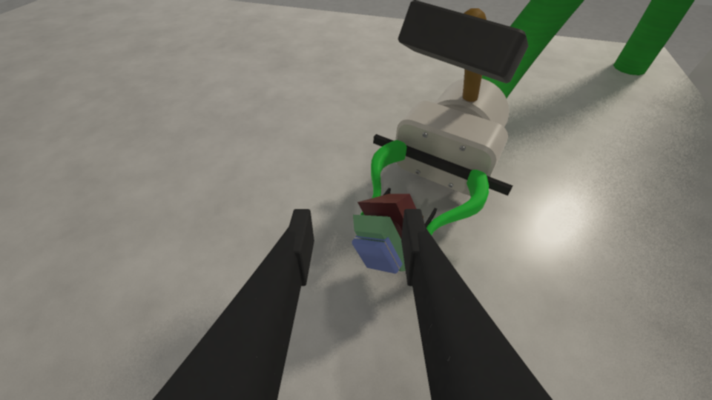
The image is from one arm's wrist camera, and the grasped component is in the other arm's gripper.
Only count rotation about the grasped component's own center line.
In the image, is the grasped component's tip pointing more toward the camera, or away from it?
toward
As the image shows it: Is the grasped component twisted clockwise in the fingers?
no
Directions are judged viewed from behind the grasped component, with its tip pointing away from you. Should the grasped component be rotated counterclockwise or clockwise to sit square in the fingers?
counterclockwise
